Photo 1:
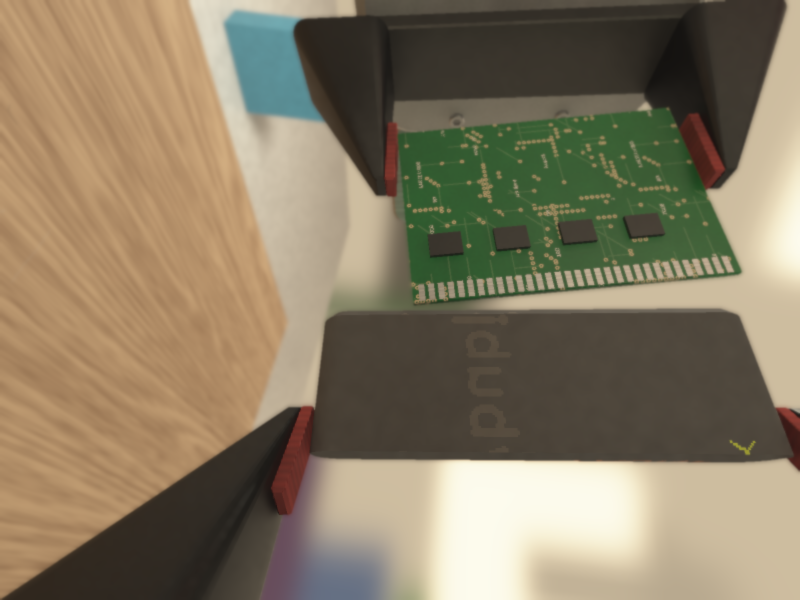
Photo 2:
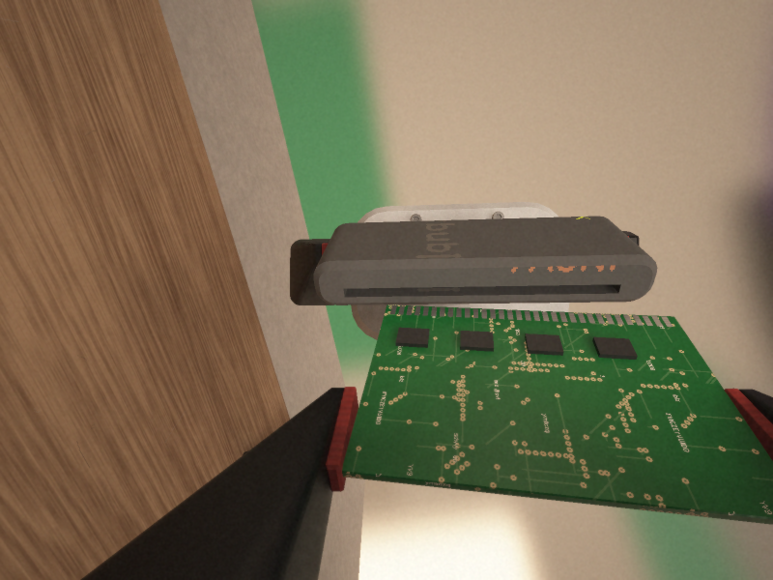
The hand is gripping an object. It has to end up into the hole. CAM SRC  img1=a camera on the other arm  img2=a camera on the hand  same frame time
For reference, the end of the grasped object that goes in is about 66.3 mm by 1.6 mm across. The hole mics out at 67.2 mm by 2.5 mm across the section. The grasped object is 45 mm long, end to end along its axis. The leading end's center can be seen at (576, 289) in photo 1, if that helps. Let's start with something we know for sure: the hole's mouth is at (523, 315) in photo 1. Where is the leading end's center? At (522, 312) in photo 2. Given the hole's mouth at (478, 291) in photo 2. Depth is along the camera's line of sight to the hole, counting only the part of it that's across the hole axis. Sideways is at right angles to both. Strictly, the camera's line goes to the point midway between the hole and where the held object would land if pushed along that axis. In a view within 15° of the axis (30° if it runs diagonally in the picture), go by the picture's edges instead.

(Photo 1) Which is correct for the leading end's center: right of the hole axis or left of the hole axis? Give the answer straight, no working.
Right
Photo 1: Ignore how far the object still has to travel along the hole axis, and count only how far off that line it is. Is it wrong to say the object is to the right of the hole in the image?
No
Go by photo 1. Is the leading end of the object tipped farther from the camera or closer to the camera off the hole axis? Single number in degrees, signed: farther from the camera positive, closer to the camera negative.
5
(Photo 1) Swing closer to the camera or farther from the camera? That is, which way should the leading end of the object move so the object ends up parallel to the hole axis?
Closer
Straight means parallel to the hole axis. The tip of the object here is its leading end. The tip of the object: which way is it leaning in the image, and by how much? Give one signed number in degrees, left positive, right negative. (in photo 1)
-4°
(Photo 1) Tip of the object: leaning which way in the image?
Right
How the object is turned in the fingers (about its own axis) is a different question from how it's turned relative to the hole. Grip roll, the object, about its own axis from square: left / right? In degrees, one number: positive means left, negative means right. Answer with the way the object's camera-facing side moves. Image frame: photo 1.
0
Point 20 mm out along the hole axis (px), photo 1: (513, 236)
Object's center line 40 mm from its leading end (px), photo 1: (536, 139)
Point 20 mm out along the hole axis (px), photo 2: (489, 341)
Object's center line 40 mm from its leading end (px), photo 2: (550, 464)
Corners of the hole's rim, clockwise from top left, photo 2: (345, 288), (619, 284), (617, 293), (346, 297)
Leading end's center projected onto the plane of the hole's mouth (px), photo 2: (519, 303)
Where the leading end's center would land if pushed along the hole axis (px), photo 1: (579, 307)
